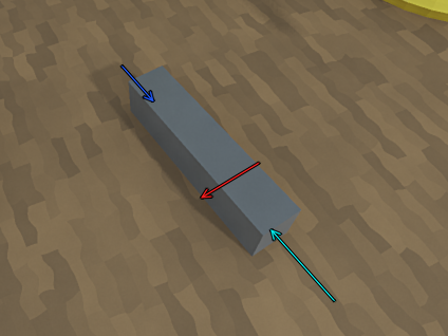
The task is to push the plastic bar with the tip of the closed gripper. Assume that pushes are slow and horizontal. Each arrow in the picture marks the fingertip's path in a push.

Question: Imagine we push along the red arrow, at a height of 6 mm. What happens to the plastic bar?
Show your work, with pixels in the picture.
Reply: The push goes from (258, 163) to (202, 197).
In the picture, it goes mostly left.
The center of mass is at (203, 152). Projected to the push's height, it's at (201, 161).
The push's line passes below the center of mass.
Pushing left, below the center of mass, turns it clockwise.
Answer: It slides, and turns clockwise by about 25° (seen from above).
